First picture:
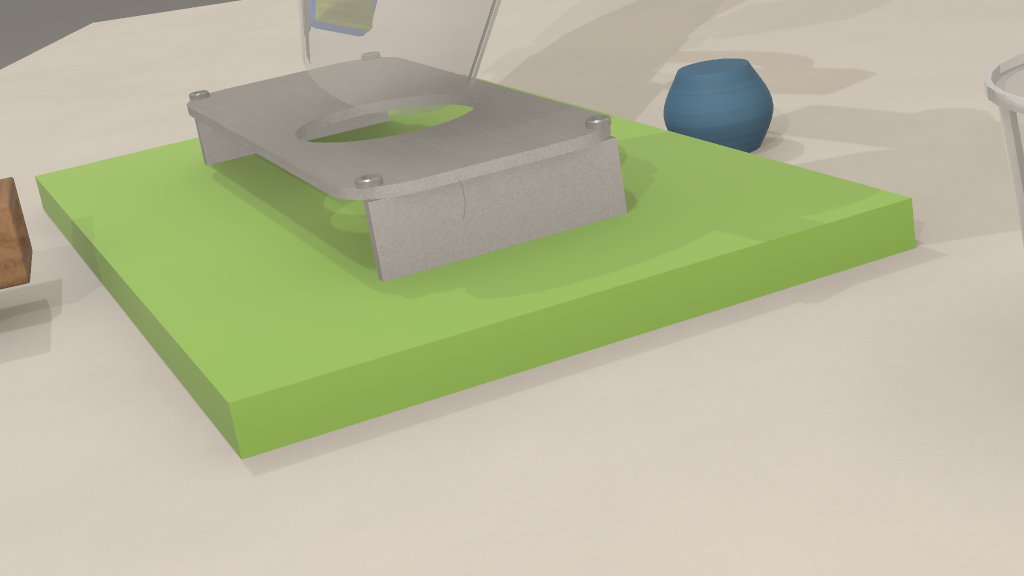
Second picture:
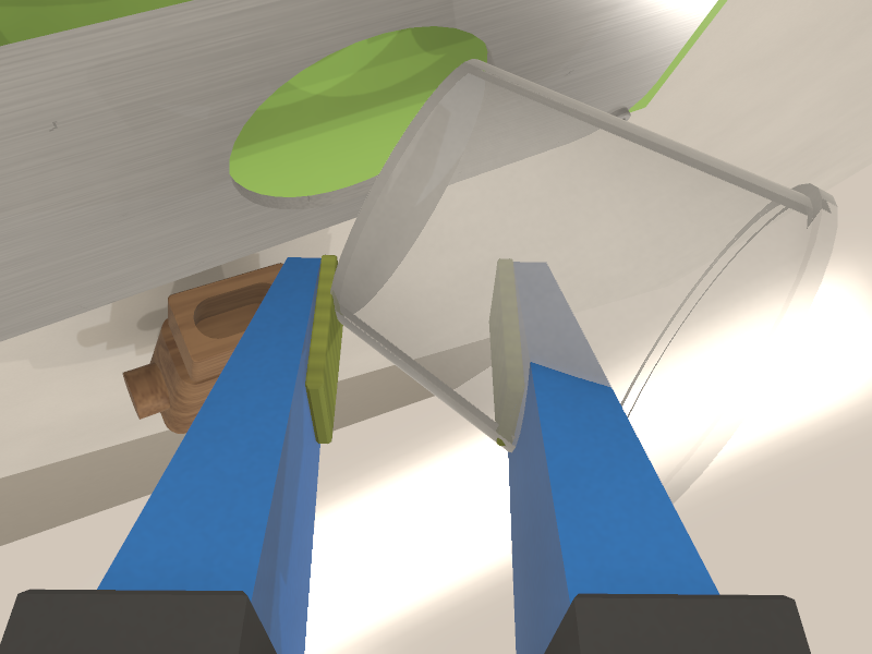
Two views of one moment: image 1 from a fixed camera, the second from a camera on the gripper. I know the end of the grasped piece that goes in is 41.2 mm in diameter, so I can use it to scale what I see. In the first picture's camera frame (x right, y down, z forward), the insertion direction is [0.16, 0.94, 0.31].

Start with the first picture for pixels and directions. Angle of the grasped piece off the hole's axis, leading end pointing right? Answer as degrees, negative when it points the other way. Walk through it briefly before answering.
Leading end at (390, 56)
10 mm back along its center line: (394, 21)
If it were straight, that would be at (382, 13)
The difference has a component of 10.5 px right
At about 4.37 px/mm, that's 10.5 / 4.37 = 2.4 mm
Its tail end leans asin(2.4 / 10) = 14° that way, so its leading end points left
So: -14
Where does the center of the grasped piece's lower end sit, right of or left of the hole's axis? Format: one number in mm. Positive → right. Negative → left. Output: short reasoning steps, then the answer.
Leading end at (390, 56), hole at (386, 117)
Gap along the axis ≈ 13.8 mm
Pushed straight in, it lands at (400, 113)
Its miss has a component of 15.3 px right
Scale that way ≈ 4.27 px/mm
Offset = 15.3 / 4.27 = 3.6 mm
So: 3.6
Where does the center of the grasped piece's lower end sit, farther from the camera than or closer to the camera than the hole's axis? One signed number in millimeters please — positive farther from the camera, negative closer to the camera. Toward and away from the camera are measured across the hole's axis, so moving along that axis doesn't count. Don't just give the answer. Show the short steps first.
The first picture: leading end at (390, 56), hole at (386, 117)
The second picture: leading end at (409, 195), hole at (367, 130)
Let g be the gap along the axis, d the offset away from the first picture's camera, and s the offset to the right in the first picture
s ≈ 3.6 mm
In the first picture it looks 13.7 mm out along the axis: 0.98 g + 0.19 d = 13.7
In the second picture it looks 1.3 mm across the axis (right is positive): -0.79 d + 0.61 s = 1.3
Solving: g = 13.8 mm, d = 1.1 mm
So: 1.1
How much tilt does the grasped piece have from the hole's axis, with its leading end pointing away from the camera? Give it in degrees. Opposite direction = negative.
31
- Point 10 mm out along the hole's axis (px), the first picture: (378, 75)
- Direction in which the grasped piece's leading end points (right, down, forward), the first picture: [-0.16, 0.68, 0.71]
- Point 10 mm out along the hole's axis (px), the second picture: (394, 185)
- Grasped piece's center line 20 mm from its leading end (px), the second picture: (529, 265)
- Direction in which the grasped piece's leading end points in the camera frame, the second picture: [-0.86, -0.51, 0.08]
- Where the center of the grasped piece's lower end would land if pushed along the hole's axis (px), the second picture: (369, 116)
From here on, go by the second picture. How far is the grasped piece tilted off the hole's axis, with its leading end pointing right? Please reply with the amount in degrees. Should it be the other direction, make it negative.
-33
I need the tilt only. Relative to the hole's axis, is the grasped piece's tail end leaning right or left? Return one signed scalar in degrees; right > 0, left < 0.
33
